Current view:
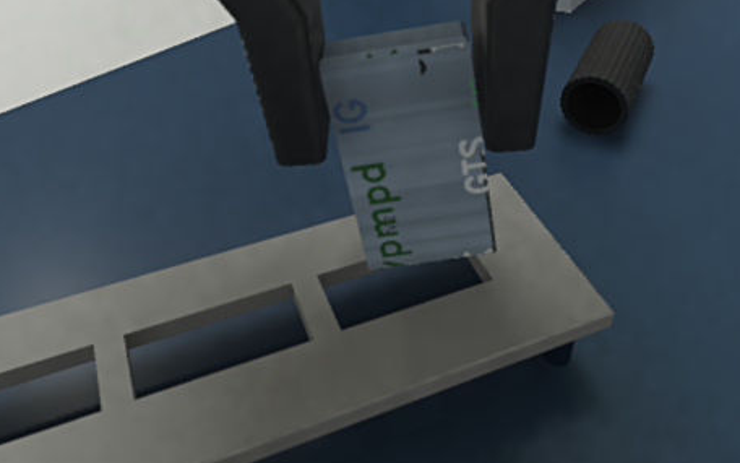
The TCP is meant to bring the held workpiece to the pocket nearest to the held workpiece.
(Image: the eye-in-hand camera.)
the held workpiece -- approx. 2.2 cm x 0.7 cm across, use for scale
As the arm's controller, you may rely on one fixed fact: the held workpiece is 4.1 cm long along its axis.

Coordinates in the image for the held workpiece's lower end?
(432, 251)
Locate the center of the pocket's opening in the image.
(404, 277)
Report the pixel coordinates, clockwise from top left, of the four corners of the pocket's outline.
(316, 275), (460, 231), (493, 279), (341, 330)
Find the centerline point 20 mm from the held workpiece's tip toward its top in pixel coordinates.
(414, 155)
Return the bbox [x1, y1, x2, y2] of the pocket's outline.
[316, 231, 493, 330]
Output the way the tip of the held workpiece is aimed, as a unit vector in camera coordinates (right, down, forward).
[0.16, 0.84, 0.53]
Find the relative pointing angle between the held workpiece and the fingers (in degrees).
7
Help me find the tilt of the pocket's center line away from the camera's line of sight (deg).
42
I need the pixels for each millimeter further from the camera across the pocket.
4.3
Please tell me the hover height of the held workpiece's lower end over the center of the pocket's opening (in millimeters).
4
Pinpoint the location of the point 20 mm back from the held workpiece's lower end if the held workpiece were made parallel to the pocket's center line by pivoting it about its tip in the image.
(435, 162)
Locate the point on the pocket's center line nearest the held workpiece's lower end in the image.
(404, 262)
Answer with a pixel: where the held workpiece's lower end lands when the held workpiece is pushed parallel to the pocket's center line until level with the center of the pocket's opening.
(431, 266)
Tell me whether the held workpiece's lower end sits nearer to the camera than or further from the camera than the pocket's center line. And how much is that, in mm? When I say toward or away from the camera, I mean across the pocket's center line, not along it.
3 mm further
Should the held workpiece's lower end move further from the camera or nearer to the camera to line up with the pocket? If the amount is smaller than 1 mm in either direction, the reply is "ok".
Nearer
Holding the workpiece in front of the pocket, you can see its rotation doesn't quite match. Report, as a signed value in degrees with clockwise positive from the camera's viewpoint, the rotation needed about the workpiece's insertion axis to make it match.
-21 degrees
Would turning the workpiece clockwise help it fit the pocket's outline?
No.
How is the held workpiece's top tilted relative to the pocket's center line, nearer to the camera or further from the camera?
Further
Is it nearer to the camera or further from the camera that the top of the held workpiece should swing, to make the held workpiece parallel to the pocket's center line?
Nearer
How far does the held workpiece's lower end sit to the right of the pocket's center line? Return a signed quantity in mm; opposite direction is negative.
5
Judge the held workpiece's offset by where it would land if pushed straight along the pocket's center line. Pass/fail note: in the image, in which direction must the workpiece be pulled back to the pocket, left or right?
Left
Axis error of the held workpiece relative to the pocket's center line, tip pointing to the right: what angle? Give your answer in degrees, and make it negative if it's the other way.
10
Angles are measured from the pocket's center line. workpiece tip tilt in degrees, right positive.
10
